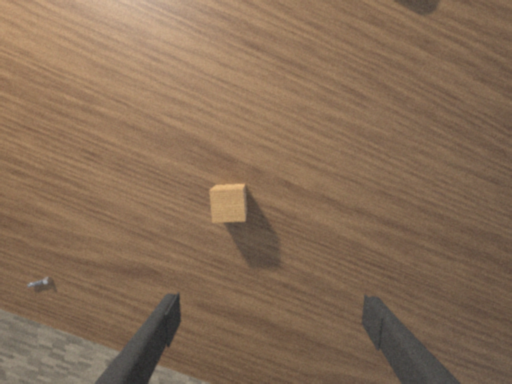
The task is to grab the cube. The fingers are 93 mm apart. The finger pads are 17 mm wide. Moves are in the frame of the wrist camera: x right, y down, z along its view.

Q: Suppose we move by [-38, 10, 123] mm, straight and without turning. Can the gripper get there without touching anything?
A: Yes.

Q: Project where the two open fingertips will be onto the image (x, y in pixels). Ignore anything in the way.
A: [182, 258] and [272, 259]
